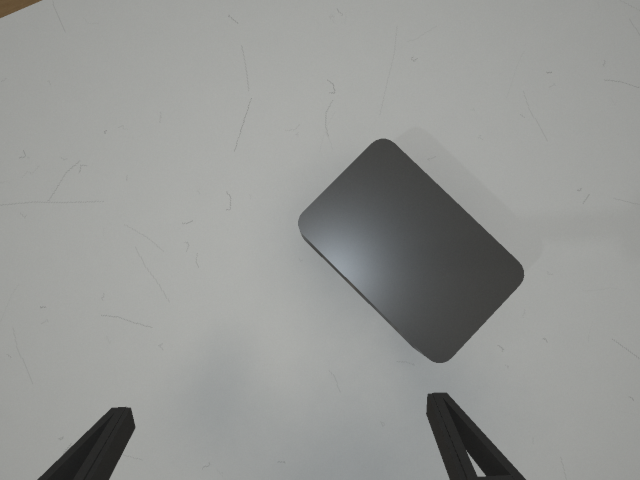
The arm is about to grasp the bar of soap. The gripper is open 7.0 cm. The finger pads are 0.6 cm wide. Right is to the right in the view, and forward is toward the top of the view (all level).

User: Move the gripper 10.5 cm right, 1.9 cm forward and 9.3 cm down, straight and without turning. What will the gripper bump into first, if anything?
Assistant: The bar of soap
